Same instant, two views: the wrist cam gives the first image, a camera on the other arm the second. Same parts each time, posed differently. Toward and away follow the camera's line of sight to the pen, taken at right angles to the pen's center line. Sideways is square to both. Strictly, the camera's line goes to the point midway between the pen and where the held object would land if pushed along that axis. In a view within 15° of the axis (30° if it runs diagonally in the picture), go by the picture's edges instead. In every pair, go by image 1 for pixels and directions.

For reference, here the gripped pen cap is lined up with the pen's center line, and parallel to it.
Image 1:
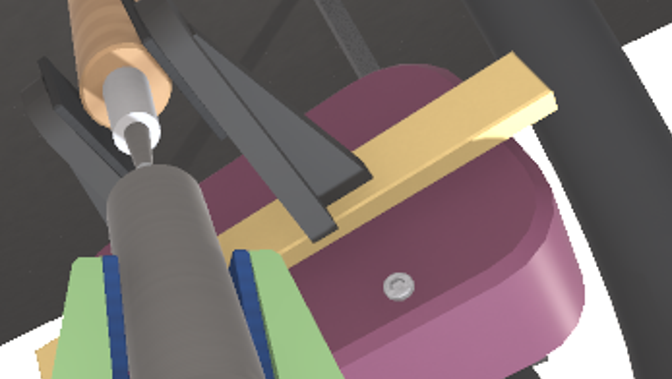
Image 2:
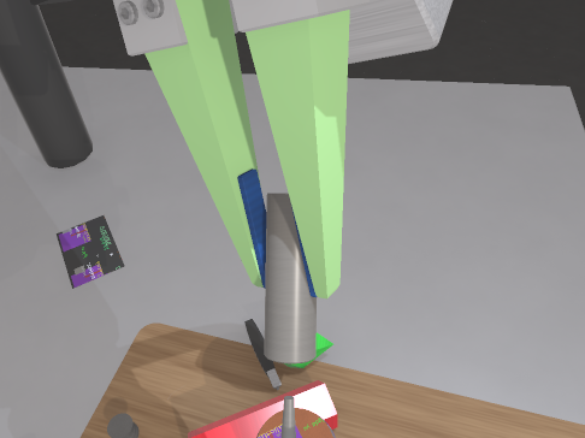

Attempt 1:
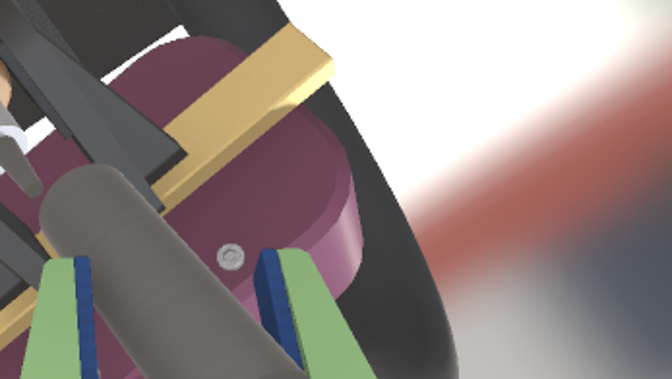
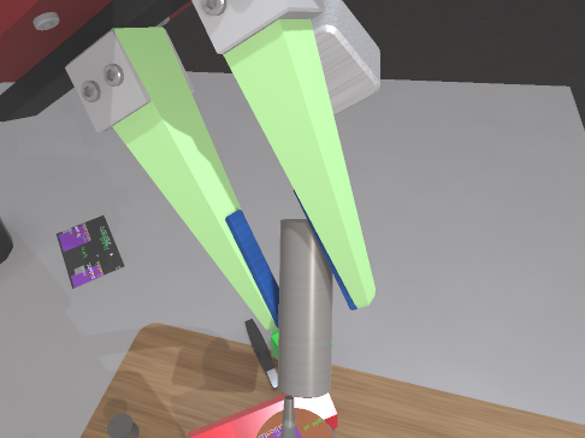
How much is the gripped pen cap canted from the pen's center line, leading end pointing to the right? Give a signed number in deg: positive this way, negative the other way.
0
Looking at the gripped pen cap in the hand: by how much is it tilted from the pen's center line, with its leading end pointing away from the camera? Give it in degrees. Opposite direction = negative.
0
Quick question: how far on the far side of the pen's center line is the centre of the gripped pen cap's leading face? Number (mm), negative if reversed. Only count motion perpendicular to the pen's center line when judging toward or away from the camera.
3

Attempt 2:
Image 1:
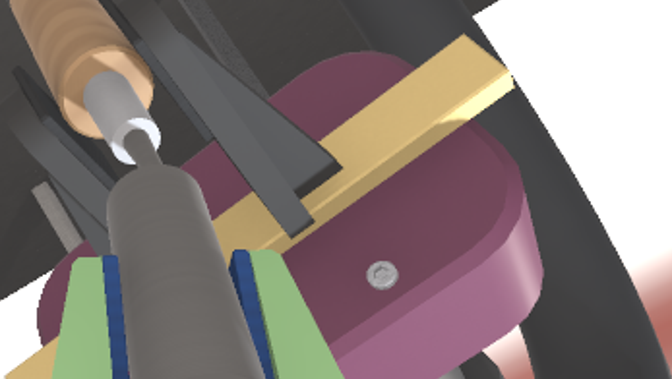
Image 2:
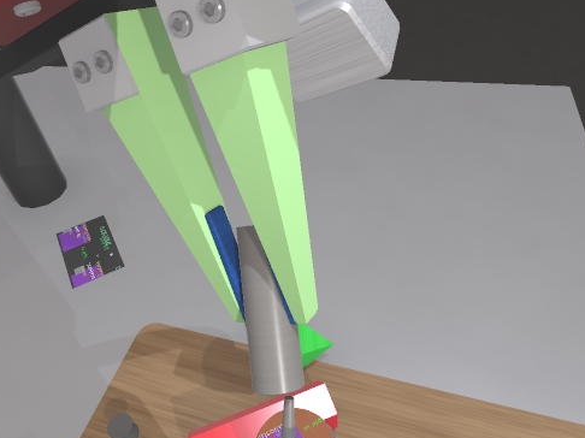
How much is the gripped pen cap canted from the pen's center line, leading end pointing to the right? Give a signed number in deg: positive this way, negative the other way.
8
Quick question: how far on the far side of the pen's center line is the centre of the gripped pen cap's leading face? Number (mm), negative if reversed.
1

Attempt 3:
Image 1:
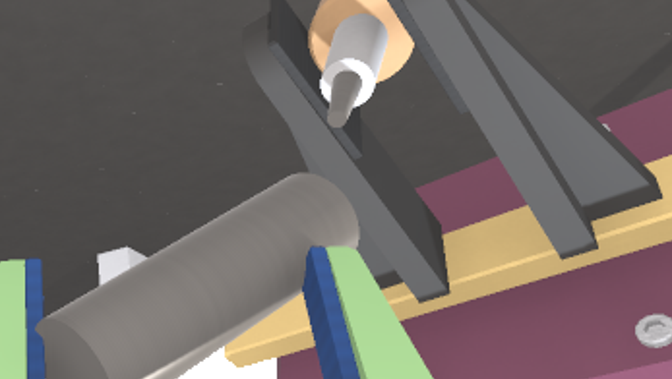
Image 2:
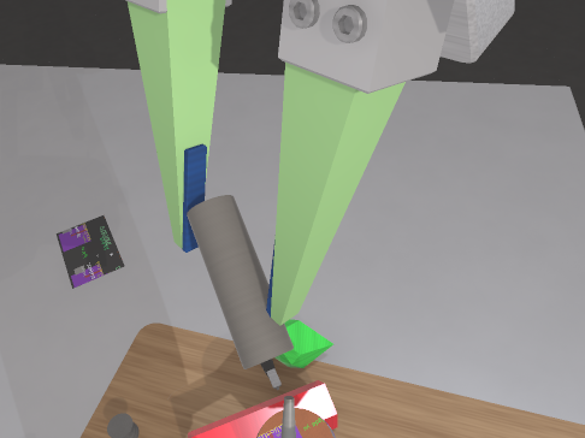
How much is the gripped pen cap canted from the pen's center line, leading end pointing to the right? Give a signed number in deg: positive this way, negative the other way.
28
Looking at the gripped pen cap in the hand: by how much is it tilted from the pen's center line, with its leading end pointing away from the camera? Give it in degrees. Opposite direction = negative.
-5
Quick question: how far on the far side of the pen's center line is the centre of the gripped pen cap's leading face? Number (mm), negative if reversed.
8

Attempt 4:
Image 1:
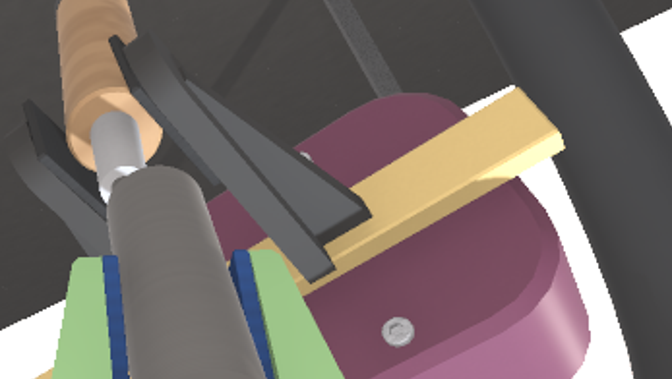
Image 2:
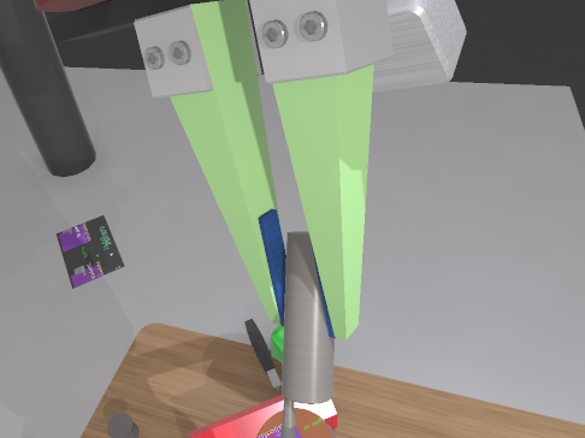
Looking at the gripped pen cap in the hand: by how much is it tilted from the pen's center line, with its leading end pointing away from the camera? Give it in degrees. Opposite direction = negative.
2
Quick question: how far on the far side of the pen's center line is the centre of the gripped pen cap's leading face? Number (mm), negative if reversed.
-3
